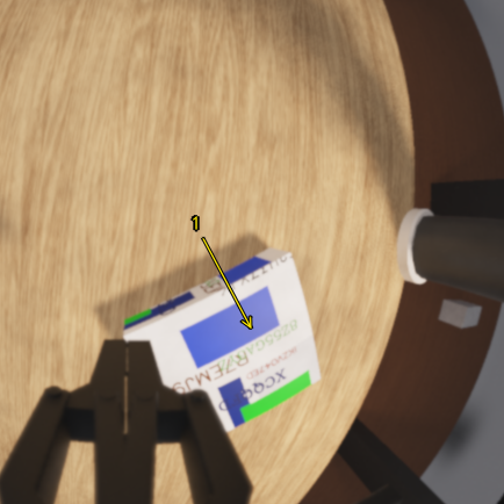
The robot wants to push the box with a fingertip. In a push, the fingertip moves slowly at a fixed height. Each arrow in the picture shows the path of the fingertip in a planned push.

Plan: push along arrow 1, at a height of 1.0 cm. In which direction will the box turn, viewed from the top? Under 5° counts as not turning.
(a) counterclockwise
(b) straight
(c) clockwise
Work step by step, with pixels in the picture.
The push goes from [203, 238] to [250, 327].
In the picture, it goes mostly down.
The center of mass is at [232, 356]. Projected to the push's height, it's at [230, 352].
The push's line passes right of the center of mass.
Pushing down, right of the center of mass, turns it clockwise.
Answer: c
